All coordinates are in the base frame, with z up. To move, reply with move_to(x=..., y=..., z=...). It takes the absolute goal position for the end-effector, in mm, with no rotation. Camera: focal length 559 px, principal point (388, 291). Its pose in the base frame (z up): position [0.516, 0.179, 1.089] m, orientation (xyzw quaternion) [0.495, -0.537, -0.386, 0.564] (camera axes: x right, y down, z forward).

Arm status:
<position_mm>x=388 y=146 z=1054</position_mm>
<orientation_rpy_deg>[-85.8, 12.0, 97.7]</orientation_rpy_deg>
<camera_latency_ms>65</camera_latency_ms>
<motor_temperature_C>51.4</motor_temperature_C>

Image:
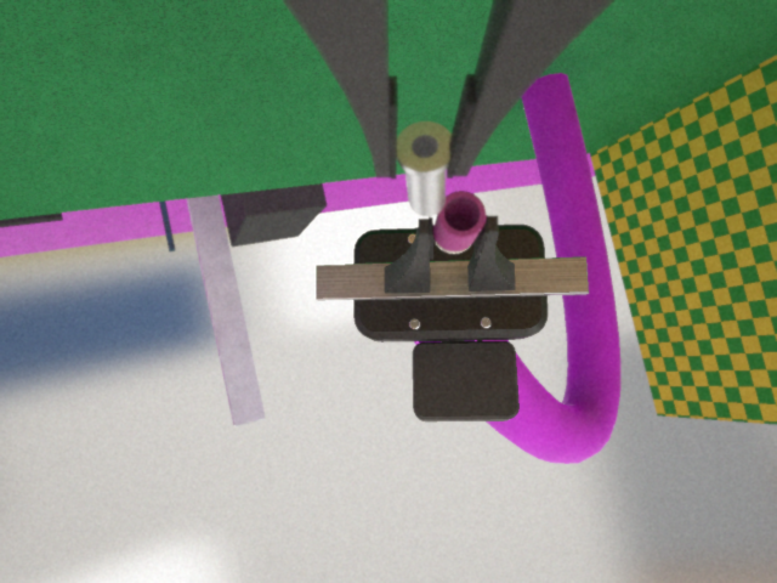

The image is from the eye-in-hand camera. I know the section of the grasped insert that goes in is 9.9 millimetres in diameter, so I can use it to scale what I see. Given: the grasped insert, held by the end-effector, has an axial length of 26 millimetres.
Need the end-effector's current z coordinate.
1054
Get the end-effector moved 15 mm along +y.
move_to(x=388, y=161, z=1054)
